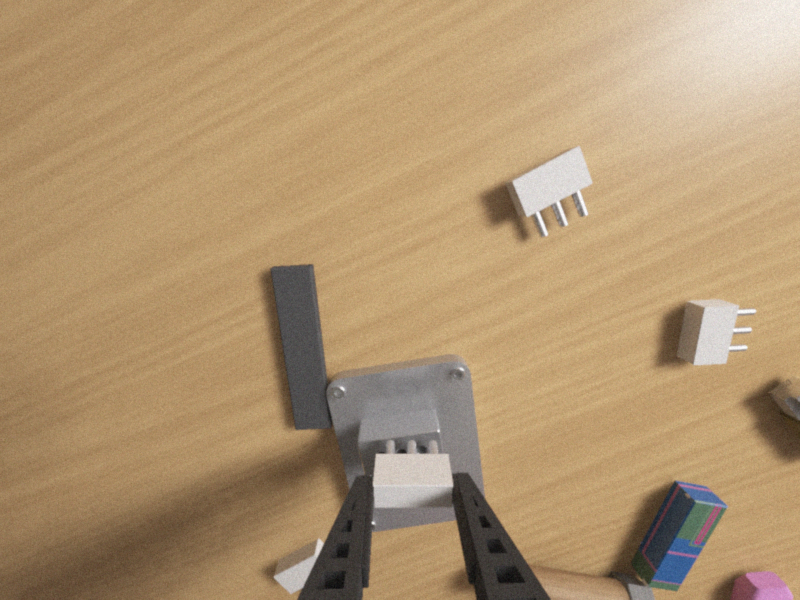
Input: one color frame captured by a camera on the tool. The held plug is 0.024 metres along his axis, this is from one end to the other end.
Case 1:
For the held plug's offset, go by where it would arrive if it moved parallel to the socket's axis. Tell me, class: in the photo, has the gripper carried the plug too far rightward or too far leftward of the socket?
It has carried it too far rightward.
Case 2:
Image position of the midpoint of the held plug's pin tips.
(411,443)
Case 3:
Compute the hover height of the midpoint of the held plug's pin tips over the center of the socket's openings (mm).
3.8
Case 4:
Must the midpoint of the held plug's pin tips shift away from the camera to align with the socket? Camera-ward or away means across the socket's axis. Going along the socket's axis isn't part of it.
Yes
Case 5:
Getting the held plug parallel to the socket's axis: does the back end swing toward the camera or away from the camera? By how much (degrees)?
1.9° toward
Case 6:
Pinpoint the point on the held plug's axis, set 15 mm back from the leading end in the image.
(412,474)
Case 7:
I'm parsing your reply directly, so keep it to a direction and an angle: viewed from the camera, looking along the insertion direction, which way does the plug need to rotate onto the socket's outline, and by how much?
counterclockwise 8.4°
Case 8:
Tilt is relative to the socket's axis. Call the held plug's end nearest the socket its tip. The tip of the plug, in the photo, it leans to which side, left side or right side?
right
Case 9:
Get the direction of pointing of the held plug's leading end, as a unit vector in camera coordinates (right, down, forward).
[0.01, -0.31, 0.95]
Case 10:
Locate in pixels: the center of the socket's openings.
(401,454)
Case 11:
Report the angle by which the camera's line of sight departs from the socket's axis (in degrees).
39.6
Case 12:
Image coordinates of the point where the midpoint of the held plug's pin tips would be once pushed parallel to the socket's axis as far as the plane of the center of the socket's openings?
(411,437)
